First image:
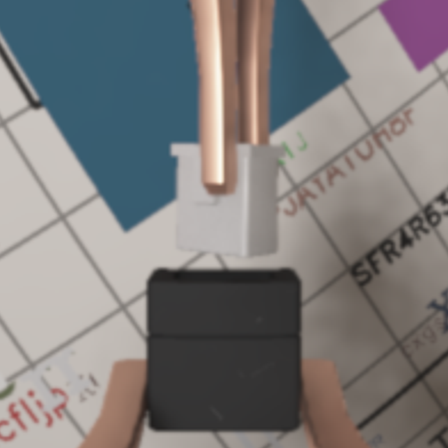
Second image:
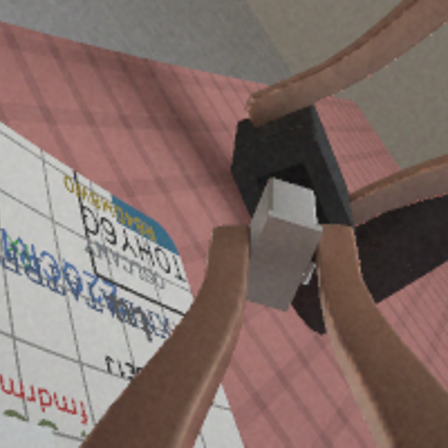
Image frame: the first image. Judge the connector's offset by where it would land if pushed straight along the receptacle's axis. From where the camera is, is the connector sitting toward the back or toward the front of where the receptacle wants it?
back

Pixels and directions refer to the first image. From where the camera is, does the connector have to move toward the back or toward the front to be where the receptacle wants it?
front
